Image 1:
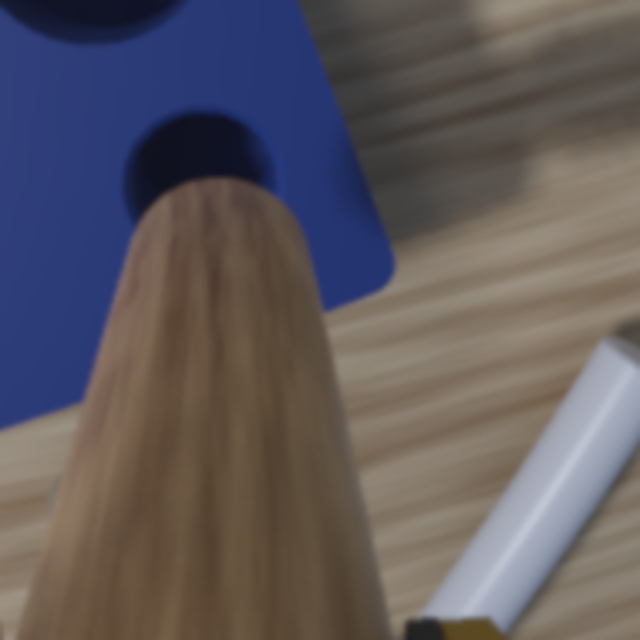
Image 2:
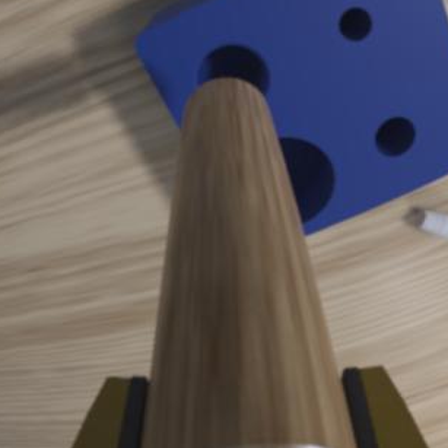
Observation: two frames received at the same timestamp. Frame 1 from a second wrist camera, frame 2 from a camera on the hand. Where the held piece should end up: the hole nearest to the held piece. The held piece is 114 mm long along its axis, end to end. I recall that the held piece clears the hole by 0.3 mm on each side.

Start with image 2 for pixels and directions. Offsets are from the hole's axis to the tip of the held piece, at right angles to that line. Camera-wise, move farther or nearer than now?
Farther

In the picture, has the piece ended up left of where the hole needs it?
Yes
